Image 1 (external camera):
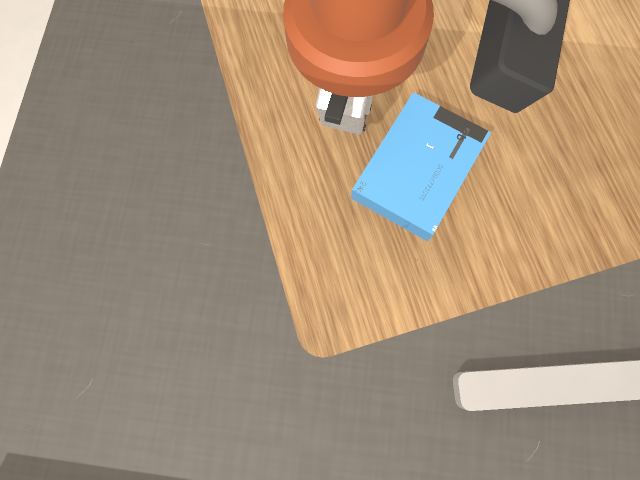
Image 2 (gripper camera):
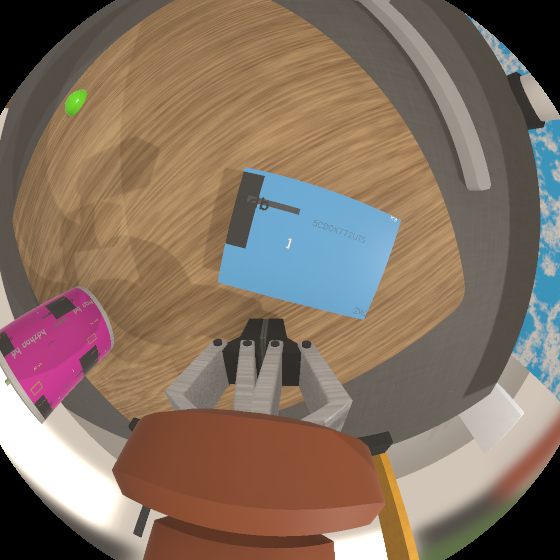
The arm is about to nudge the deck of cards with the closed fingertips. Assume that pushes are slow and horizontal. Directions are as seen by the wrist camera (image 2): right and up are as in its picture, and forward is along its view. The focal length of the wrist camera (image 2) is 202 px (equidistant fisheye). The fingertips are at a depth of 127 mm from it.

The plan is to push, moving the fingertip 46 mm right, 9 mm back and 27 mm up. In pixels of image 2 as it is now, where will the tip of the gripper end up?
(342, 292)

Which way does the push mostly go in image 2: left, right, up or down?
right

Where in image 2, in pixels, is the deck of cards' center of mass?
(310, 246)

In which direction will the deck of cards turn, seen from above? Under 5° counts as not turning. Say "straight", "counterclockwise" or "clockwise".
counterclockwise

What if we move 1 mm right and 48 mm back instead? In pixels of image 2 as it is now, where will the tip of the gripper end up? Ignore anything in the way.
(260, 363)

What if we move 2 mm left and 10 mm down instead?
(263, 348)
